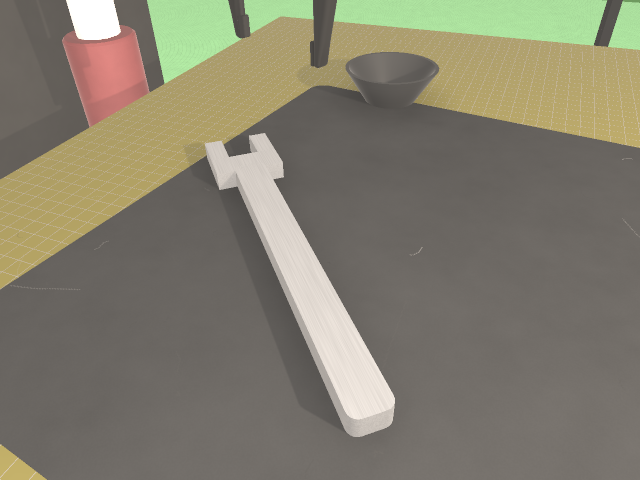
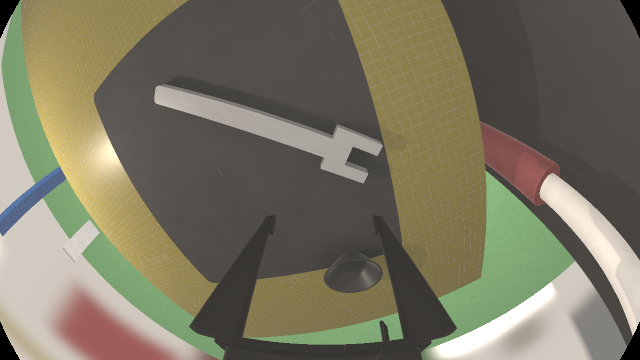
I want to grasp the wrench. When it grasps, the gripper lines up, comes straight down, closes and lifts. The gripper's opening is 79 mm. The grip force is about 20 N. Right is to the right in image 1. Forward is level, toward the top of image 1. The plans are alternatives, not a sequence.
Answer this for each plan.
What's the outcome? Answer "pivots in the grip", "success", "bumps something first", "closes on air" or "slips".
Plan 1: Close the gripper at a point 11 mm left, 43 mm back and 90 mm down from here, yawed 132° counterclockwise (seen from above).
bumps something first
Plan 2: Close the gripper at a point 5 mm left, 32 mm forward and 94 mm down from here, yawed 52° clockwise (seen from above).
bumps something first
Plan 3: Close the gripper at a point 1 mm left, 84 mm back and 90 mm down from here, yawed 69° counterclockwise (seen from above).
success
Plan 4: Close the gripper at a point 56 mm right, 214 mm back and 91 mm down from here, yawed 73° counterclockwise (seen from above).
pivots in the grip
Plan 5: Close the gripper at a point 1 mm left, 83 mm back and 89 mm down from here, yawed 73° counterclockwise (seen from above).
success
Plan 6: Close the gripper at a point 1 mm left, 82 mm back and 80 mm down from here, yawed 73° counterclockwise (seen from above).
closes on air
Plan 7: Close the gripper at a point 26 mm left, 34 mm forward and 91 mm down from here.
slips
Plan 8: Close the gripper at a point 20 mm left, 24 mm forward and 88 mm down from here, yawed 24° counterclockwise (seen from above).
pivots in the grip
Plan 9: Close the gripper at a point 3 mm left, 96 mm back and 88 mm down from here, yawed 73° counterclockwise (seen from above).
success
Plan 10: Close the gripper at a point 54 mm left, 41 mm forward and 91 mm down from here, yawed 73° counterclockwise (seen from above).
closes on air
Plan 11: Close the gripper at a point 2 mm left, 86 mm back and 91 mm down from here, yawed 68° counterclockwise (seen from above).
success
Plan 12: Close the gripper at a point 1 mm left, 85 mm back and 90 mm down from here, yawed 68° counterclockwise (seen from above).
success
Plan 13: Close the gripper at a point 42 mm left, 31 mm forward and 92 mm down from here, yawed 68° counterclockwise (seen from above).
pivots in the grip
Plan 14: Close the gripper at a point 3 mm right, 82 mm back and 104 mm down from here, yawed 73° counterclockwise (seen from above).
bumps something first
